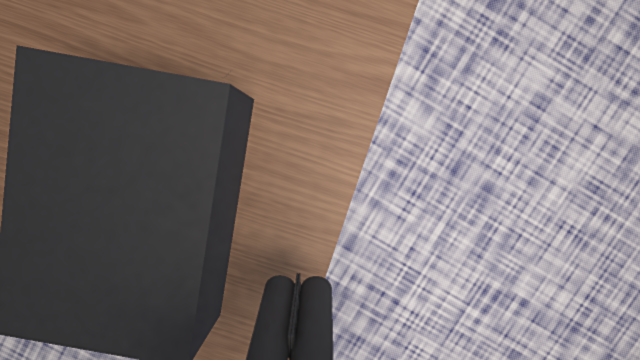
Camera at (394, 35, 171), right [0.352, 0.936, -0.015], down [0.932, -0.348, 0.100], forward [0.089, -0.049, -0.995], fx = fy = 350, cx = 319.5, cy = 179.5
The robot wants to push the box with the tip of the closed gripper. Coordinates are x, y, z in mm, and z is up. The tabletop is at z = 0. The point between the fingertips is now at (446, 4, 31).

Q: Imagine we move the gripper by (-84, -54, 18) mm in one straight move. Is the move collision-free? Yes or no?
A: No

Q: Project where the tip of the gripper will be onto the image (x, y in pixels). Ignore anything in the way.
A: (65, 143)
